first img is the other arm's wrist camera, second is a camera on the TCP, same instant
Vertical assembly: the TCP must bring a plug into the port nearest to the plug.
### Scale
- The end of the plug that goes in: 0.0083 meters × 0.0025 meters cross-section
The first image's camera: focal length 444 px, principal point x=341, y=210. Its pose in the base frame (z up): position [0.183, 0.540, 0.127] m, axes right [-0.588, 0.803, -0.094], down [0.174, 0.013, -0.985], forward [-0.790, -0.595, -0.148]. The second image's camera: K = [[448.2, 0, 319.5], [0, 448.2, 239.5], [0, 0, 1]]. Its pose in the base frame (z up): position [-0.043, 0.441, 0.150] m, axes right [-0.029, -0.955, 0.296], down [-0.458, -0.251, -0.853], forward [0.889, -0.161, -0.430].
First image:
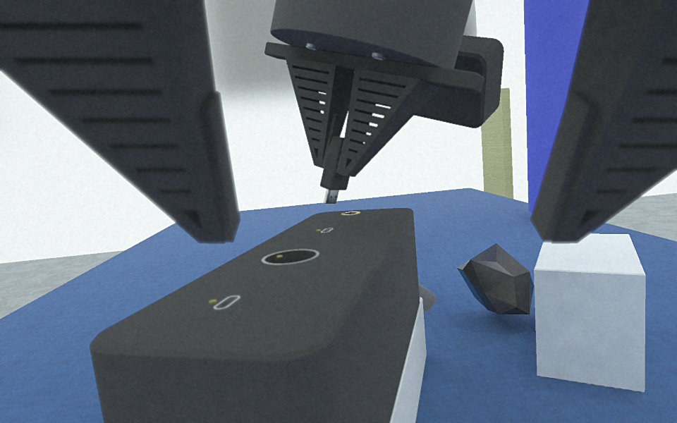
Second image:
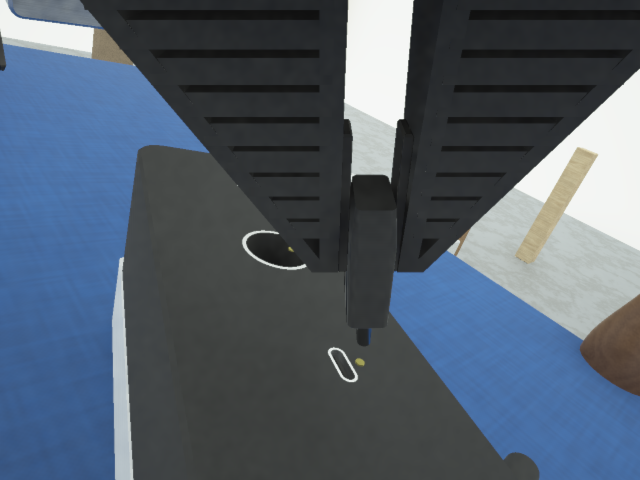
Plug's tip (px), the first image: x=329, y=203
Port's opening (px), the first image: x=327, y=230
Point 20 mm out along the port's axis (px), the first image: x=322, y=186
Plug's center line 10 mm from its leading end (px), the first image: x=334, y=182
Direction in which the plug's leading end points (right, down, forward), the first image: [-0.23, 0.95, 0.21]
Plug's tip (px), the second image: x=362, y=330
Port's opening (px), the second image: x=342, y=364
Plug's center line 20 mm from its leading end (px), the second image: x=368, y=245
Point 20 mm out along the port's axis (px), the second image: x=376, y=287
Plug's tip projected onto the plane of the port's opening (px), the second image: x=342, y=376
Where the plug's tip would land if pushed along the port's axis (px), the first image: x=332, y=228
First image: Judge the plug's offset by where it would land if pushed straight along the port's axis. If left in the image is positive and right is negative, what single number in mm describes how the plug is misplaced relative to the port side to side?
-2.5 mm
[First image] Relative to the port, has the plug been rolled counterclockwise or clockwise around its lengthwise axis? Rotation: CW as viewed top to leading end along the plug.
Clockwise
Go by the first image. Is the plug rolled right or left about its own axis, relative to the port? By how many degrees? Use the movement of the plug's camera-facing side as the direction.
22° left
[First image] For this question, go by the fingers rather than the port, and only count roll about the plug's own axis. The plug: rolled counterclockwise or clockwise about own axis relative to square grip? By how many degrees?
0°
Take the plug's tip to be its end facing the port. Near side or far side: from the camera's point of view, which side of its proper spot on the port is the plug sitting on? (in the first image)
Far side
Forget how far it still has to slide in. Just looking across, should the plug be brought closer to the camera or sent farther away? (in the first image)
closer
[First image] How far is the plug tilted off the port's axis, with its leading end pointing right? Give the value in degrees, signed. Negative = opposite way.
-18
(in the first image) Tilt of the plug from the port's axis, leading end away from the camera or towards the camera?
Away
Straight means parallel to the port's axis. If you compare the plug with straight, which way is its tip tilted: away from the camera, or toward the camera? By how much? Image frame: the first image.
Away from the camera, 5 degrees
